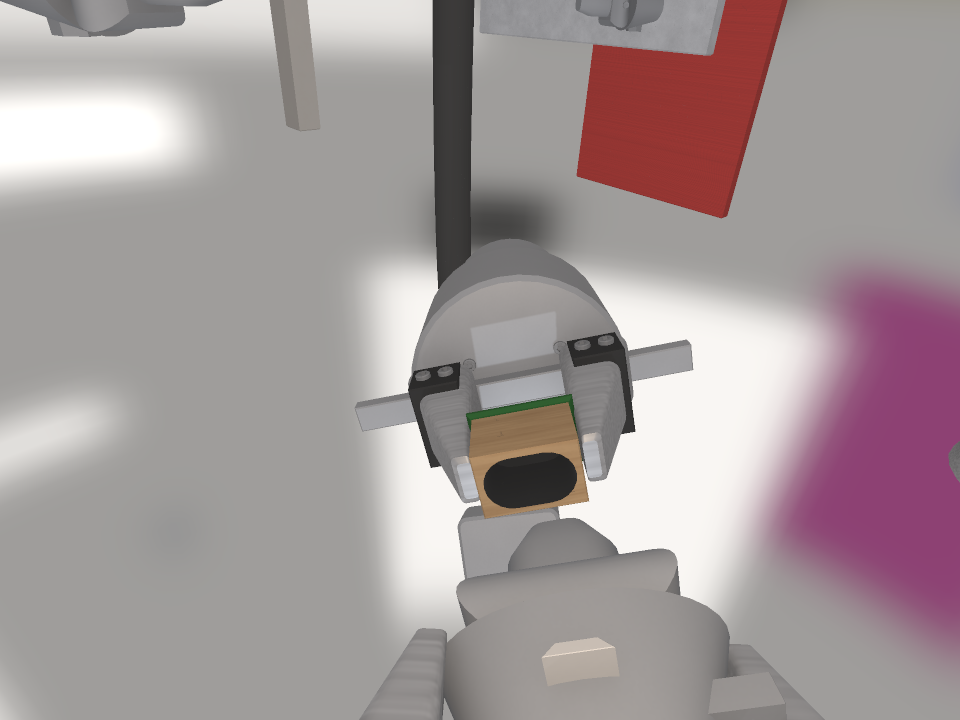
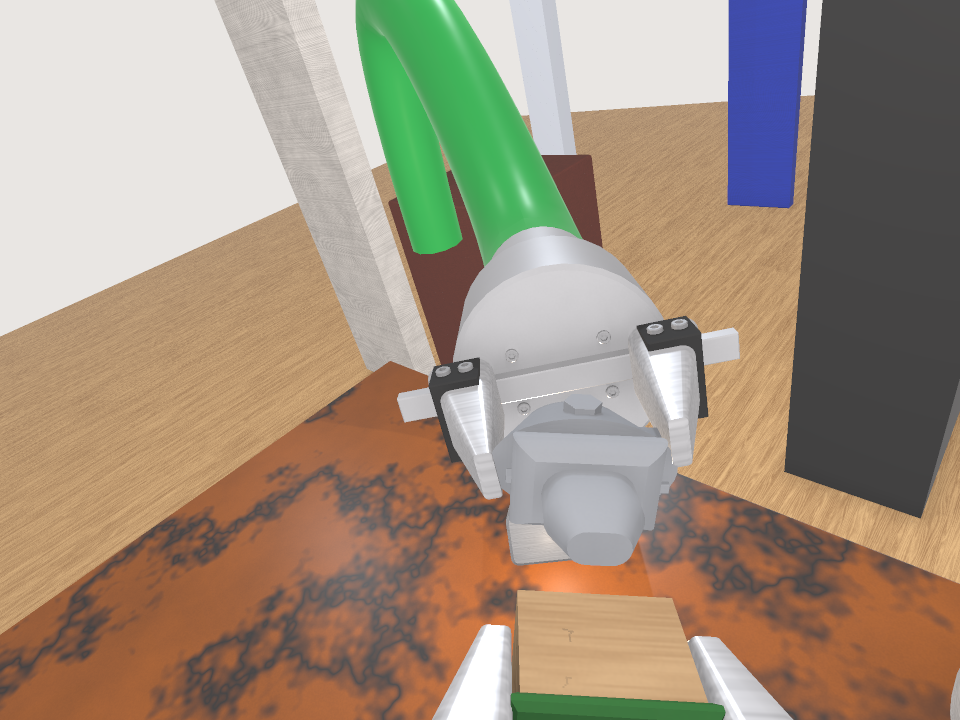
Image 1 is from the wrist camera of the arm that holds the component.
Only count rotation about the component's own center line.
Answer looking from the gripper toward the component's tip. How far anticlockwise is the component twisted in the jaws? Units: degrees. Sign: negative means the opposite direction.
14
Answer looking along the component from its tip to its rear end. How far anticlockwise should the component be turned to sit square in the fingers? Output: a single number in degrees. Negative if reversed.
14
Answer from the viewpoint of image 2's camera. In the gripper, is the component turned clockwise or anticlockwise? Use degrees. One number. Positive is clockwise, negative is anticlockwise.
14
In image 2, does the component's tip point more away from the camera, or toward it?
Toward
